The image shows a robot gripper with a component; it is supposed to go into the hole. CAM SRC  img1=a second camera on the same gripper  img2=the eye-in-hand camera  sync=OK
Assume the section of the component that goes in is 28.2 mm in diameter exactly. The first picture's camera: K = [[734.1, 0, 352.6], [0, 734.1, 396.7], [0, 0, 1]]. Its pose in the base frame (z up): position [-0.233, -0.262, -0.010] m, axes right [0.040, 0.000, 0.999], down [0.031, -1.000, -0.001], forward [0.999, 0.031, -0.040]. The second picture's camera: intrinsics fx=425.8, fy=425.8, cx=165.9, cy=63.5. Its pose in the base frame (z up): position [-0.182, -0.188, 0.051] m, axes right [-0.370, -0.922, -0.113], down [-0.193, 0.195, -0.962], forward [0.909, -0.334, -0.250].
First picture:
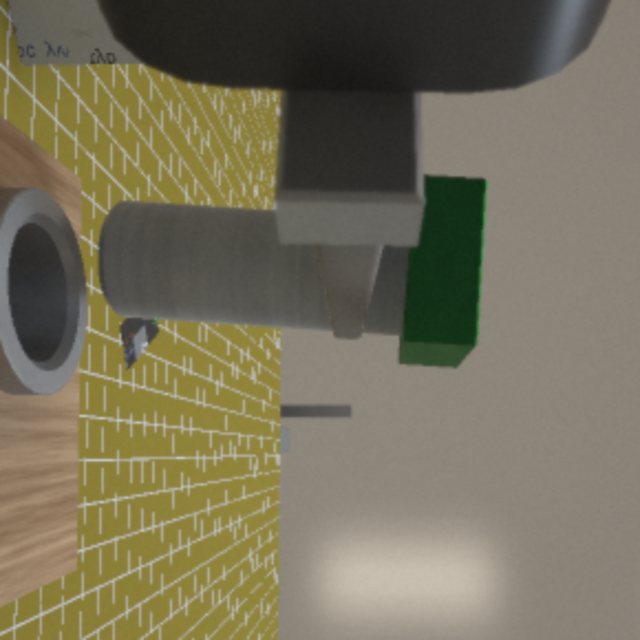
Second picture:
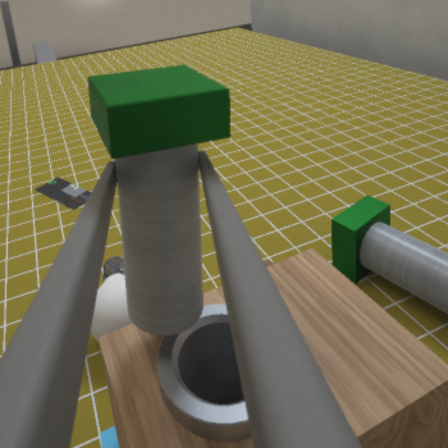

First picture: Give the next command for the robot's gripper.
Tilt the component's rear end 4° up in the image, pivoting on its tip. Shift the component 0.8 cm down in the image and 2.1 cm closer to the camera. Then slide it straight in.
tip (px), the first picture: x=116, y=259
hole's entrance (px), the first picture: x=47, y=293
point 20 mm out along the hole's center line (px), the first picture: x=137, y=292
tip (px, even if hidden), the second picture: x=165, y=308
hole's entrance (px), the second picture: x=221, y=354
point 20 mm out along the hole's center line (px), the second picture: x=216, y=307
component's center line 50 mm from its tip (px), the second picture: x=158, y=185
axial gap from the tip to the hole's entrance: 0.8 cm
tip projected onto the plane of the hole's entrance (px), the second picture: x=168, y=326
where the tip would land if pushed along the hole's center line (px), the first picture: x=84, y=259

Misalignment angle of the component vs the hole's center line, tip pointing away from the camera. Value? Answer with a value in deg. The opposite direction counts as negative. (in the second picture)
-2
